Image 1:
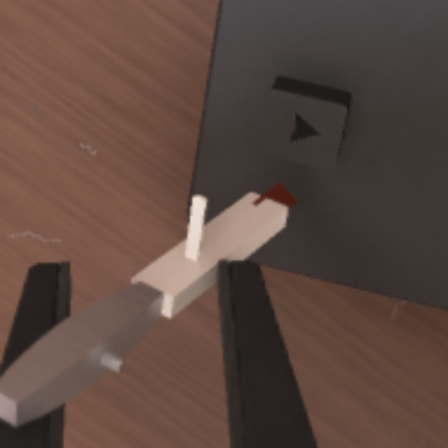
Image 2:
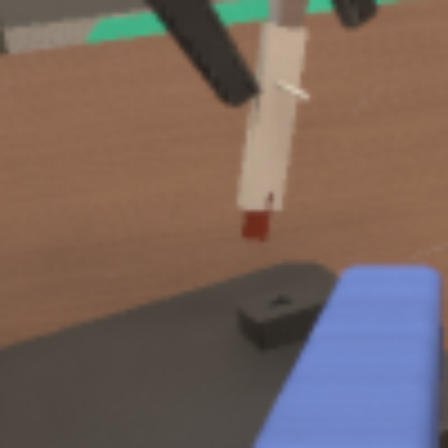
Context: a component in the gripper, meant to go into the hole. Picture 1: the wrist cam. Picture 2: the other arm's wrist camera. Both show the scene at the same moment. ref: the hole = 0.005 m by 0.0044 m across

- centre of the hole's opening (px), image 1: x=302, y=130
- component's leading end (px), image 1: x=284, y=196
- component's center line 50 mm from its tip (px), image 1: x=79, y=352
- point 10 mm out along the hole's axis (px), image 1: x=291, y=159
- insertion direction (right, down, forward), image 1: [0.27, -0.40, 0.88]
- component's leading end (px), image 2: x=254, y=238
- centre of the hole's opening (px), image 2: x=279, y=301
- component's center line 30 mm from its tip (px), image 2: x=280, y=57
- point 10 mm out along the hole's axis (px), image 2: x=269, y=244
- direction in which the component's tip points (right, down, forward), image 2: [-0.17, 0.96, 0.22]
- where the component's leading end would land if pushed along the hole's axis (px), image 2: x=264, y=290
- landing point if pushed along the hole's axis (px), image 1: x=295, y=167
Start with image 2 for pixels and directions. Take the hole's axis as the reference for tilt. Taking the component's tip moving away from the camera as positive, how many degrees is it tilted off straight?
-6°
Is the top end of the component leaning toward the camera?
No
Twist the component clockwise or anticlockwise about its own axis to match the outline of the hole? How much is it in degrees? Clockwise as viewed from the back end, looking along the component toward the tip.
clockwise, 1°
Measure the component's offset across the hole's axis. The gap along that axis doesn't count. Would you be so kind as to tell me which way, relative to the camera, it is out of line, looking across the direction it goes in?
Away from the camera
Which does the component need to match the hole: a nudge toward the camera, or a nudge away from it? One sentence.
It needs a nudge toward the camera.
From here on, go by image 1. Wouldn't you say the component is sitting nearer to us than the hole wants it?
No
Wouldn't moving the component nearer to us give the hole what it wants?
Yes
